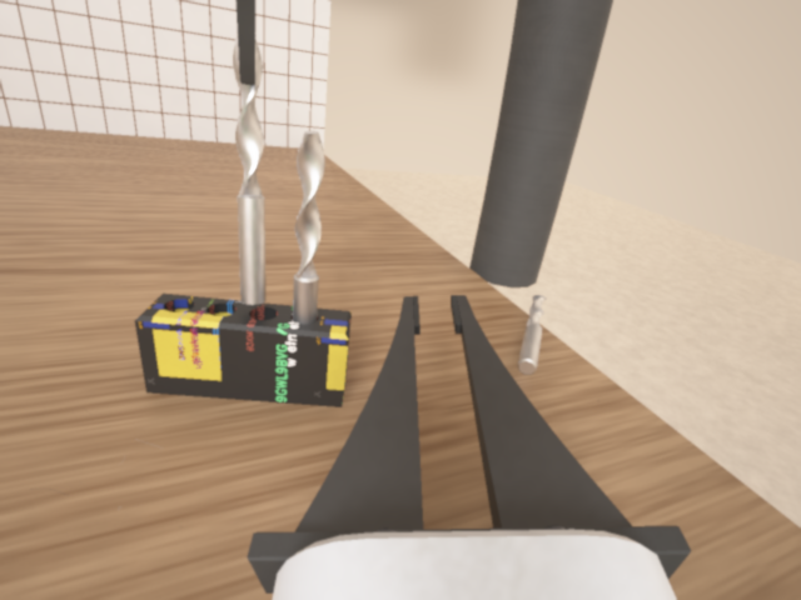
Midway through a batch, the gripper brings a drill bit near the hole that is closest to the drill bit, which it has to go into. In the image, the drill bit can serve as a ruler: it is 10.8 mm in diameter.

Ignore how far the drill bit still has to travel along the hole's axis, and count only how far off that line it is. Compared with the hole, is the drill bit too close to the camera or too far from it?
Too far

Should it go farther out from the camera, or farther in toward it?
Farther in toward the camera, 2.8 mm.

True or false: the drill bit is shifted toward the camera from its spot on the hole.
False

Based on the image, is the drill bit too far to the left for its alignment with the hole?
Yes

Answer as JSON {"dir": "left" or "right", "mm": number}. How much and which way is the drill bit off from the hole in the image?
{"dir": "left", "mm": 4.3}

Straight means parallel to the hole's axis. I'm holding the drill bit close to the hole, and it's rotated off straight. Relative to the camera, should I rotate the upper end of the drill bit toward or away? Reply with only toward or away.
toward
